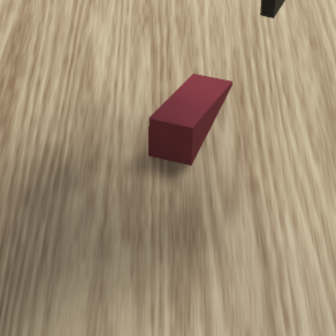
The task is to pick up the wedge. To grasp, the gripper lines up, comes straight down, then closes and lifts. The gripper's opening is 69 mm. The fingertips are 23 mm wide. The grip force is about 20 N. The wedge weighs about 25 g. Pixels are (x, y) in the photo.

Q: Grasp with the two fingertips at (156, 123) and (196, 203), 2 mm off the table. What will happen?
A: A finger hits the wedge on the way in.
